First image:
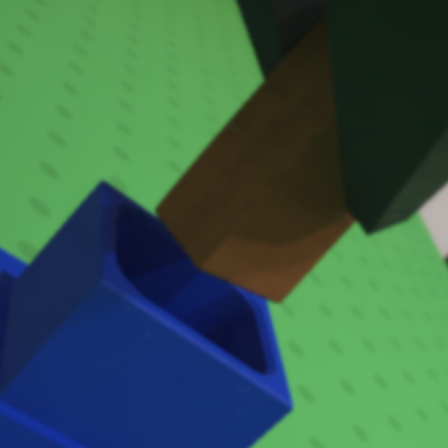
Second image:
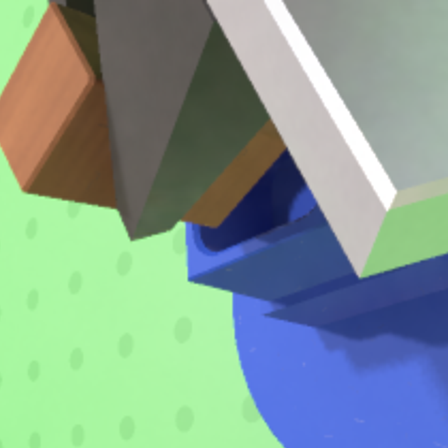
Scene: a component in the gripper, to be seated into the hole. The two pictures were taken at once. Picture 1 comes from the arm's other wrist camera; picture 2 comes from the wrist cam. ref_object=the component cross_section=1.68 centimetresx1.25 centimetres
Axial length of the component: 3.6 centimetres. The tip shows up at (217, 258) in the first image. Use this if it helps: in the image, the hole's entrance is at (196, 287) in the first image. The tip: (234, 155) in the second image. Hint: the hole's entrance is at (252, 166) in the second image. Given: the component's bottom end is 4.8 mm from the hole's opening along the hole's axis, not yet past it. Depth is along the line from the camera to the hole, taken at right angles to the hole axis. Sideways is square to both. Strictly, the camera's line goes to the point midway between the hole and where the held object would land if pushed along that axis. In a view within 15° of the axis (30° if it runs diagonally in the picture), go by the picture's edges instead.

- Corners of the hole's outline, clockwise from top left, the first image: (120, 198), (255, 295), (276, 382), (121, 279)
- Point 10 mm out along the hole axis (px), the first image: (250, 233)
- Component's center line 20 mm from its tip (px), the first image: (324, 137)
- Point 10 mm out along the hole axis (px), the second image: (205, 147)
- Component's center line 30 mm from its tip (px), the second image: (72, 110)
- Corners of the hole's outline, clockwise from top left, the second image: (191, 134), (315, 60), (324, 204), (197, 258)
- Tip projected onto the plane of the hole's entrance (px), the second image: (256, 164)
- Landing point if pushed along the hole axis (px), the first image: (191, 284)
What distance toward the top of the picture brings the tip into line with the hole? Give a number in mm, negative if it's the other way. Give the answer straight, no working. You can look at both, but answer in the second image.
-0.5
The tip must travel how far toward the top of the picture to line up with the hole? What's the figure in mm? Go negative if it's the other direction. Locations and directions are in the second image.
-0.5
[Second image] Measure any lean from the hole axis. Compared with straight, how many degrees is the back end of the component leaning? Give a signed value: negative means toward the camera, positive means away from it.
-5°
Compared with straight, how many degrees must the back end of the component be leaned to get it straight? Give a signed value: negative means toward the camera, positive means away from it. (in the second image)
+5°
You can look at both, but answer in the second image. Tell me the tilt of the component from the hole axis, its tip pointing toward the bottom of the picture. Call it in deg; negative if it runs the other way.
-4
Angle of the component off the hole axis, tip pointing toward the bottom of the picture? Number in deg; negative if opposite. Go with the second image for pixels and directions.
-4
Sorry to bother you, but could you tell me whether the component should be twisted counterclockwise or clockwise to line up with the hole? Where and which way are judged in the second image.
Clockwise
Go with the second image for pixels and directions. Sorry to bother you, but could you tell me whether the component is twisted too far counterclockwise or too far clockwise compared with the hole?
Counterclockwise
